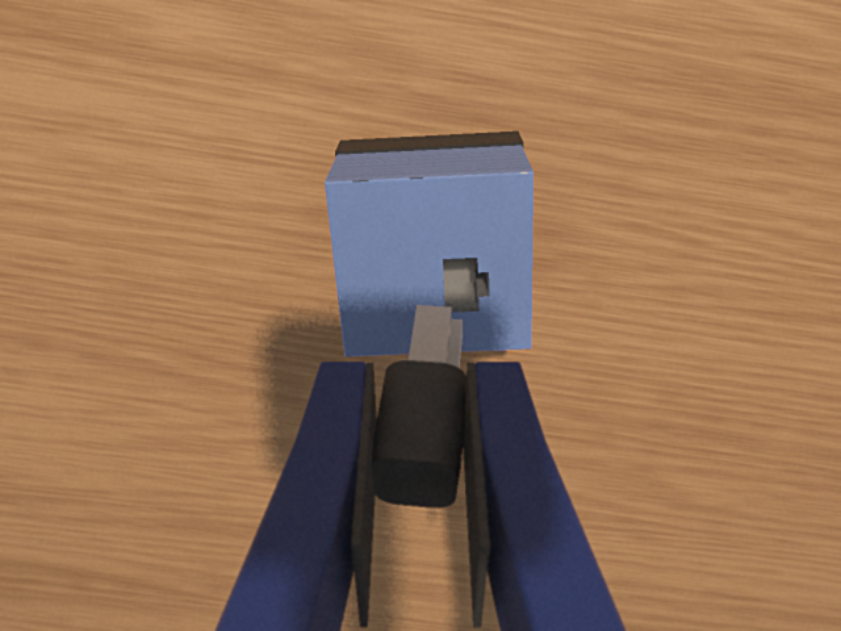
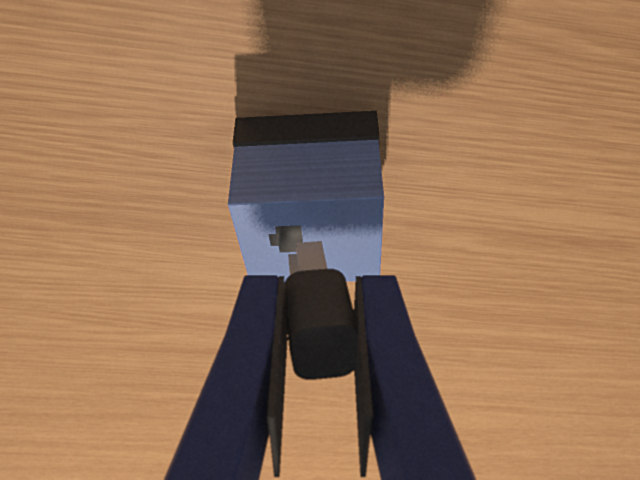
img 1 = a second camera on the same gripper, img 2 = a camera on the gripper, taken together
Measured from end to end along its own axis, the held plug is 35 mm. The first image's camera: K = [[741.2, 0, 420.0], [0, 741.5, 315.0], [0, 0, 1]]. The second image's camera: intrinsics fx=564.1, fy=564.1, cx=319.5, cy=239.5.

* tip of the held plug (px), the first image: (434, 325)
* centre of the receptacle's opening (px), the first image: (461, 285)
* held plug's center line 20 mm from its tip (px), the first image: (423, 409)
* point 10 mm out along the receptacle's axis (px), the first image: (463, 306)
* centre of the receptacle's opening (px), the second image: (290, 239)
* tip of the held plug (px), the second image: (309, 260)
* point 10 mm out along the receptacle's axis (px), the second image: (289, 269)
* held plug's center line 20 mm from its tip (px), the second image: (317, 308)
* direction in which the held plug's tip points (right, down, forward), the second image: [-0.11, -0.53, 0.84]
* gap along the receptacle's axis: 10.0 mm
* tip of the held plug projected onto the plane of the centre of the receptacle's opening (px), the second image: (309, 230)
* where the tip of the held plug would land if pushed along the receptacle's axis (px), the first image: (434, 303)
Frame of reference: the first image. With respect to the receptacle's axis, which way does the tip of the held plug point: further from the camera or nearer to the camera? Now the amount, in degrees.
nearer, 20 degrees
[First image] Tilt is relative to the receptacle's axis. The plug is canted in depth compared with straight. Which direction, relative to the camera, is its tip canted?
Toward the camera
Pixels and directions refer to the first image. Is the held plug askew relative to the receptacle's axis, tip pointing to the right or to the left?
right
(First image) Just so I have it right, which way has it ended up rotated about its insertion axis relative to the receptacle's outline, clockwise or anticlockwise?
Clockwise
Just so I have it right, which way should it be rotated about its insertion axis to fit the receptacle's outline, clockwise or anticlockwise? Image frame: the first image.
Anticlockwise
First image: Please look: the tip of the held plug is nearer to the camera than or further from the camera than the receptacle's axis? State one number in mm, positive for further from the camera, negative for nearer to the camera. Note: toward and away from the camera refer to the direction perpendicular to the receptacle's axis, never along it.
3.8
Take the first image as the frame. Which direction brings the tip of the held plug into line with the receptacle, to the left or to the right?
right
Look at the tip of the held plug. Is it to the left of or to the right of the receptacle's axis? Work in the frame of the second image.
right
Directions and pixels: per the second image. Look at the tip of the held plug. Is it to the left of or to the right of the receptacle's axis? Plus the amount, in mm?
right, 5.3 mm
